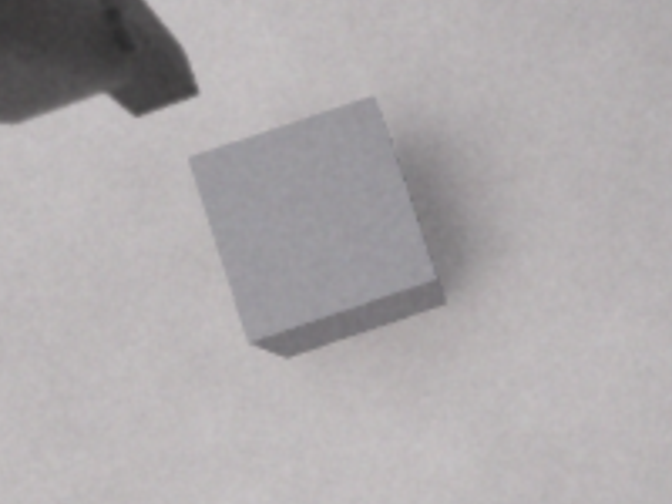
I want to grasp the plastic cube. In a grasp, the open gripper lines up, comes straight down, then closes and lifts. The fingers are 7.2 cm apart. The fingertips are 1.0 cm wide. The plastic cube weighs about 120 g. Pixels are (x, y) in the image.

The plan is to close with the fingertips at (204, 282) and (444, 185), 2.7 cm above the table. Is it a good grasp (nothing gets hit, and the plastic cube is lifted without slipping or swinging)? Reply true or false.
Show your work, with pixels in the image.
Way in: clear.
The fingers overlap it by 2.4 cm from their tips.
Width at the pads: 5.1 cm
Once gripped, the pads press on it head-on.
Weight: about 120 g
Center of mass: (327, 236), 0.1 cm horizontally from the middle of where it's gripped
The pads can hold that.
Answer: true
